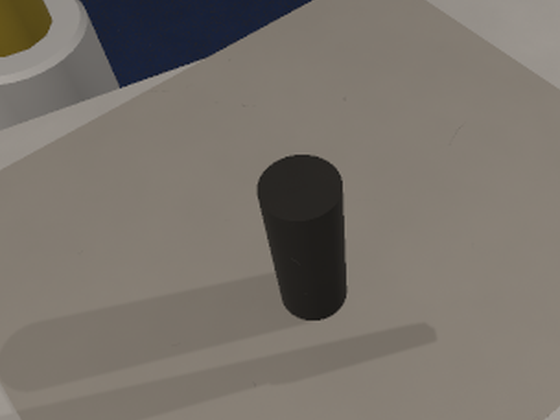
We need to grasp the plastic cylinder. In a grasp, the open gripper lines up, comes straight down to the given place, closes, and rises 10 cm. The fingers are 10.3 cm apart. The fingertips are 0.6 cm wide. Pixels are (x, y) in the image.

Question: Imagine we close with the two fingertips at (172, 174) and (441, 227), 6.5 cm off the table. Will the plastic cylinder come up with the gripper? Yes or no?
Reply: Yes
